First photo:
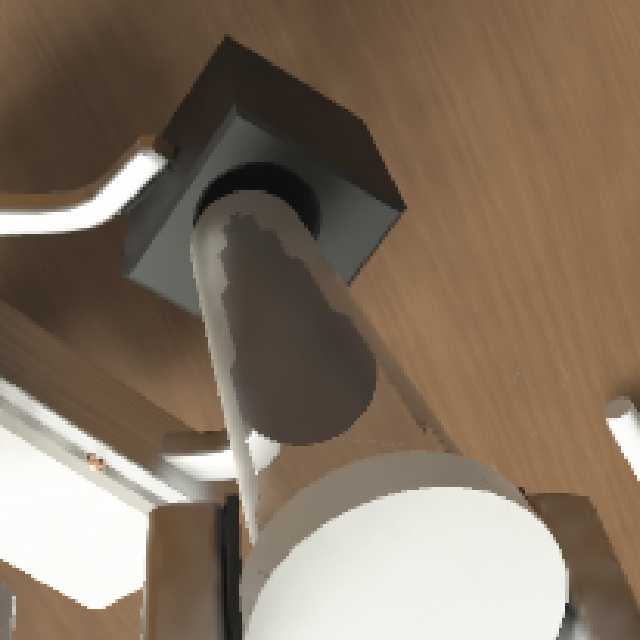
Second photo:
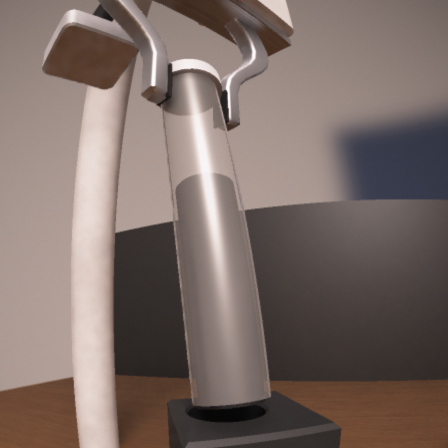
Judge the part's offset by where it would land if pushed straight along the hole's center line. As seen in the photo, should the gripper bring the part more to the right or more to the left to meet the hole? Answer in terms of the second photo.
It should bring it more to the left.
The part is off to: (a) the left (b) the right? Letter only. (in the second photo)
b
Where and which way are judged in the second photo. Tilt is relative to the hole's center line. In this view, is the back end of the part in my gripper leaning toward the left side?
Yes
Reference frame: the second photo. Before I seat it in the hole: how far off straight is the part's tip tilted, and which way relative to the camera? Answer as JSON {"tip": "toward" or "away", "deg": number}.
{"tip": "toward", "deg": 9.4}
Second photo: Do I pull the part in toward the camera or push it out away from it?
Push it out away from the camera, 3.8 mm.
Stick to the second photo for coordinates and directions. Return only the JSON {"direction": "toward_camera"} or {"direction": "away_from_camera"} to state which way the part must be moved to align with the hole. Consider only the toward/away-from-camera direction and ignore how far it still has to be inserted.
{"direction": "away_from_camera"}
